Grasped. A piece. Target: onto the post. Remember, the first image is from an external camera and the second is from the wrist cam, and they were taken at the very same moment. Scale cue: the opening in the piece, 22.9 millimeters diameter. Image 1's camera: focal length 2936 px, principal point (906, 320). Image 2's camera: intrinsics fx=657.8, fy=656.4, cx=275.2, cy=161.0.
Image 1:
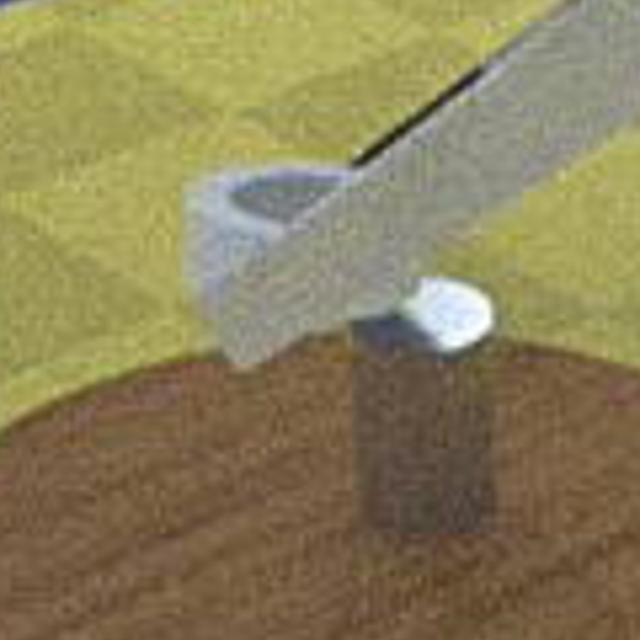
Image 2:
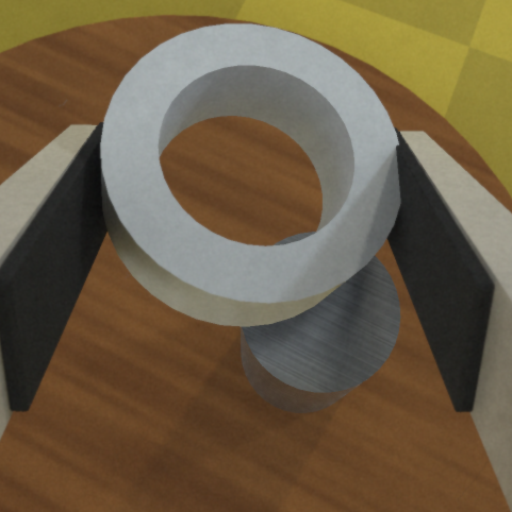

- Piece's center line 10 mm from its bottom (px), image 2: (254, 160)
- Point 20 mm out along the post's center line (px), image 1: (414, 202)
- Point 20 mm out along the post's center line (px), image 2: (339, 267)
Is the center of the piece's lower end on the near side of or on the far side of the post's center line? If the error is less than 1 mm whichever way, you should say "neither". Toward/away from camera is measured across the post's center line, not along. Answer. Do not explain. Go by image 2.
Far side
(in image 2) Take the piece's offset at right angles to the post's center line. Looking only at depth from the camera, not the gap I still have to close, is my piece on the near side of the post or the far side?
It's on the far side.
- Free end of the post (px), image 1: (418, 315)
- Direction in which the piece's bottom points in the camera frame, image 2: [-0.23, 0.42, 0.88]
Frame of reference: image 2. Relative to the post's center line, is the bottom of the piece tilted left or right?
Left
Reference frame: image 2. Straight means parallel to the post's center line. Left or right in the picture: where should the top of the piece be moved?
Left
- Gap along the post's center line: 9.4 mm
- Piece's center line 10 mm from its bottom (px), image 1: (305, 217)
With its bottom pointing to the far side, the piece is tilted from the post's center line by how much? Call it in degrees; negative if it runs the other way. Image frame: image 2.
-2.0
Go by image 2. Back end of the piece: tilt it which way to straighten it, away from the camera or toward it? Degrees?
Toward the camera, 2.0°
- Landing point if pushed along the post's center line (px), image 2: (239, 216)
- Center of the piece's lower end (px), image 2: (239, 192)
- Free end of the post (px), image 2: (320, 308)
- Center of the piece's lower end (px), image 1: (303, 279)
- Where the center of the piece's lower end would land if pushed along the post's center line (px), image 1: (307, 333)
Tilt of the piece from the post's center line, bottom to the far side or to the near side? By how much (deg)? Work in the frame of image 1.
9.4° to the near side
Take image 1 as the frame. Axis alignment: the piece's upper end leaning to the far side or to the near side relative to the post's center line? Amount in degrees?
9.4° to the far side
